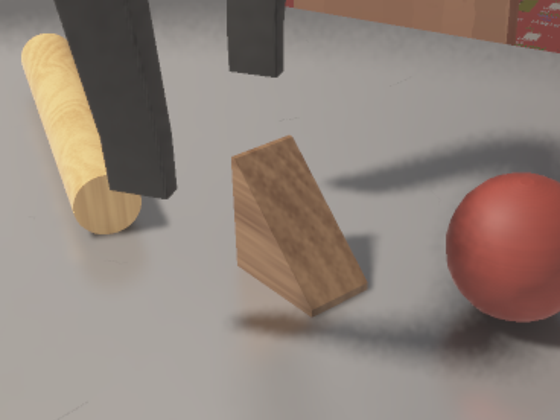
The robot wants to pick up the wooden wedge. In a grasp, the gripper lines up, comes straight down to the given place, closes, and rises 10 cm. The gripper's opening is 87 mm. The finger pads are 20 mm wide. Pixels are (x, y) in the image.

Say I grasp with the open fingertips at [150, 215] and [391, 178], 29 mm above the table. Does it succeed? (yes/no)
yes
